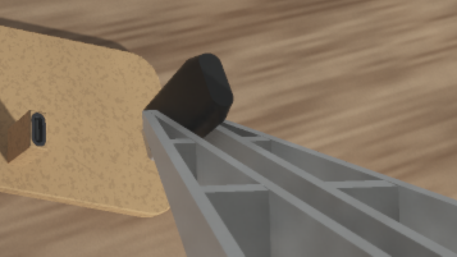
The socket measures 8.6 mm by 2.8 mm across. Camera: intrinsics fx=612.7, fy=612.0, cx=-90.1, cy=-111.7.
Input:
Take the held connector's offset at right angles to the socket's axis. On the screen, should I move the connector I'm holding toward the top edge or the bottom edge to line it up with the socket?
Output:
top

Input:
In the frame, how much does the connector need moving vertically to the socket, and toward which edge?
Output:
15.1 mm, toward the top edge

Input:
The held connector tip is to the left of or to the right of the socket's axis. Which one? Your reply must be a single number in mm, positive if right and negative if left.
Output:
11.9

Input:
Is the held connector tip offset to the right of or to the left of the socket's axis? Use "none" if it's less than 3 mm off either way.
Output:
Right

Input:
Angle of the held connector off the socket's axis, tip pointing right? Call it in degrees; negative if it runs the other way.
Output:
12

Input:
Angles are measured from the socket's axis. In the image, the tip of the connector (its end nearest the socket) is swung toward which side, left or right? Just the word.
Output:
right

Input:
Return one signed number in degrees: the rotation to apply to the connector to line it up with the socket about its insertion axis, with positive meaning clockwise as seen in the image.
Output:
8

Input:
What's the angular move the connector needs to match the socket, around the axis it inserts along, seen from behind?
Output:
8 degrees clockwise

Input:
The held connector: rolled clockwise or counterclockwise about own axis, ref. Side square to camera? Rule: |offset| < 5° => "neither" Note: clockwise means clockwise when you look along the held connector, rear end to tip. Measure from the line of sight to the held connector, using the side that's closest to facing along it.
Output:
Clockwise

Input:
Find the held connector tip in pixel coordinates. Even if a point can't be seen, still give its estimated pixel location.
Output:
(149, 144)

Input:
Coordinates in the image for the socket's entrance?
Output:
(38, 129)

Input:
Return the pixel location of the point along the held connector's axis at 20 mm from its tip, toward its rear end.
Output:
(175, 117)

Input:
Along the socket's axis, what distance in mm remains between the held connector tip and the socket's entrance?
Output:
41.9 mm

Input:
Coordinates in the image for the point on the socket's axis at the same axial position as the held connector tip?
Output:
(96, 83)

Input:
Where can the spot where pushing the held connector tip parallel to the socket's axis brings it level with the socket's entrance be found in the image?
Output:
(80, 181)
